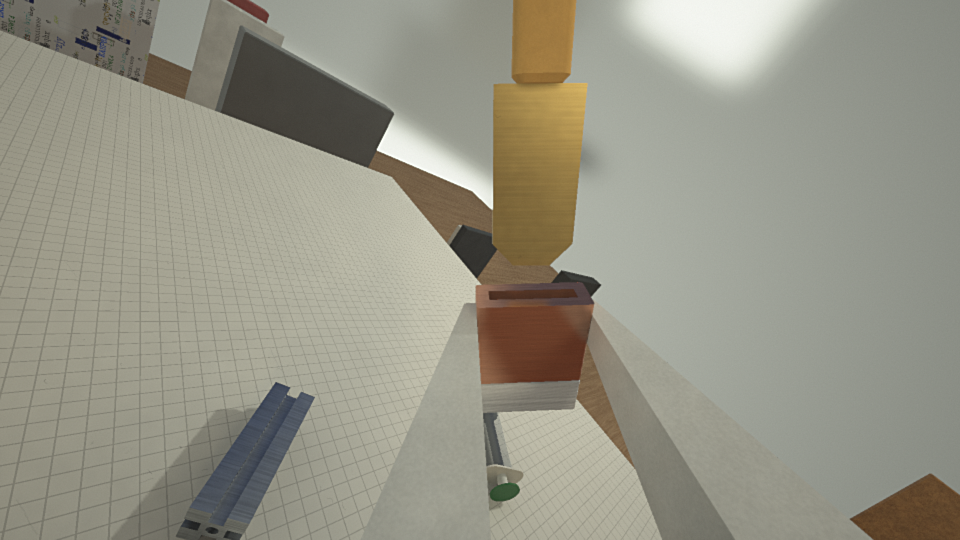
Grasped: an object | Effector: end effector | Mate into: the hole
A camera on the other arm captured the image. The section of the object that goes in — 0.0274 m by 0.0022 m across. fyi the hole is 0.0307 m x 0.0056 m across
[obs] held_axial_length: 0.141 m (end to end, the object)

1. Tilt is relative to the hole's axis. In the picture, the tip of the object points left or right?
right

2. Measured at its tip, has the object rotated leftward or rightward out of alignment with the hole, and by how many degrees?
Rightward, 2°

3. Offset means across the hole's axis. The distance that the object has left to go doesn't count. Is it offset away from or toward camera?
Away

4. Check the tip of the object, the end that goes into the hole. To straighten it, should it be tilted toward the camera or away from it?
Away from it

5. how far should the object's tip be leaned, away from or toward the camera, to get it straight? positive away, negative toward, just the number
+7°

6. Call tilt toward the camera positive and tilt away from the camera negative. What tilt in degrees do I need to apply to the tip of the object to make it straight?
-7°

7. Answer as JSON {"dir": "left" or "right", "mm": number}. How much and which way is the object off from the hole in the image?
{"dir": "left", "mm": 1.3}

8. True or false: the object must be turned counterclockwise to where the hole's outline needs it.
True

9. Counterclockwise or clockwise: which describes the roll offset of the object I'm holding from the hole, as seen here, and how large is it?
Clockwise, 2°.

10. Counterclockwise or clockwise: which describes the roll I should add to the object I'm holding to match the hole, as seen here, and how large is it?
Counterclockwise, 2°.
